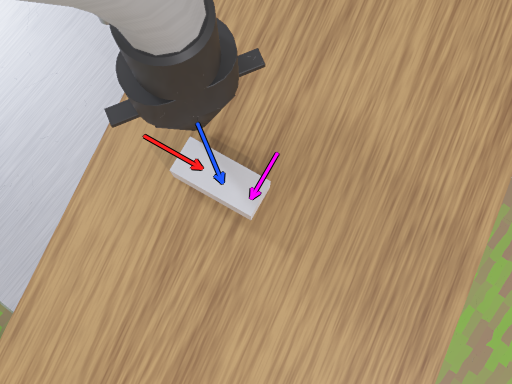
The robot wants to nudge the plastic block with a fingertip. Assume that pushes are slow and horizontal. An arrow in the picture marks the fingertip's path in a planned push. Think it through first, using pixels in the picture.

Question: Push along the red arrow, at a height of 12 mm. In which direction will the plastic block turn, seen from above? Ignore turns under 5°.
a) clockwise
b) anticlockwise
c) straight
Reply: Center of mass: (221, 179)
Path: (144, 136) to (201, 168)
The line of the push goes through the center of mass.
That leaves almost no lever to turn it.
Answer: c
